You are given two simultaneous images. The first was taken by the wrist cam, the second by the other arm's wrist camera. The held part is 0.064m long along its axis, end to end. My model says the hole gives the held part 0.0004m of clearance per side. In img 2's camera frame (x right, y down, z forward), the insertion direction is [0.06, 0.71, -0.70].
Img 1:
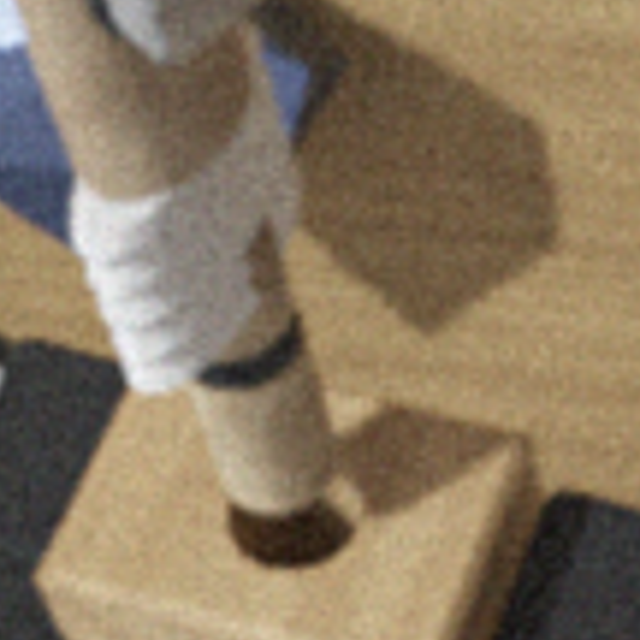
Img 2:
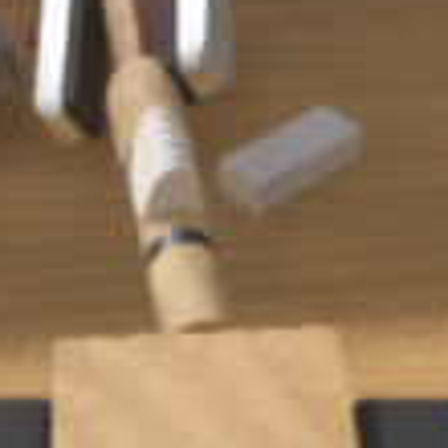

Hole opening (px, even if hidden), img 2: (205, 387)
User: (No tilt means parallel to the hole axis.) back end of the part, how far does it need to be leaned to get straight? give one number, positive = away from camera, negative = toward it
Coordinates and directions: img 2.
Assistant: -6°
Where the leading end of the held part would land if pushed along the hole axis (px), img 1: (296, 509)
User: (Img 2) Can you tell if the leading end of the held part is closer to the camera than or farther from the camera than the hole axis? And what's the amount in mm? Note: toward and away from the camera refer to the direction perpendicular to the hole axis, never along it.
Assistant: 0.0 mm
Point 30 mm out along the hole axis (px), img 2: (185, 137)
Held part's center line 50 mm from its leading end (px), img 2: (125, 24)
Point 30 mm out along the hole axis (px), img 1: (187, 158)
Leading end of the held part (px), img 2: (202, 346)
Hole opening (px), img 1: (295, 509)
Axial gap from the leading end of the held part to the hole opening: 4.4 mm
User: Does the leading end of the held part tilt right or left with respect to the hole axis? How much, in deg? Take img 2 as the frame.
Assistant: Right, 6°
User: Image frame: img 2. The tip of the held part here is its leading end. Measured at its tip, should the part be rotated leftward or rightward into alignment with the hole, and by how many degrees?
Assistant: Leftward, 6°
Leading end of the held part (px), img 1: (283, 467)
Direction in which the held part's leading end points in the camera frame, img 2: [0.16, 0.63, -0.76]
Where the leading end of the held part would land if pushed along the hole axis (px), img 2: (205, 387)
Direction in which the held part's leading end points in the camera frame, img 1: [0.13, 0.62, 0.77]
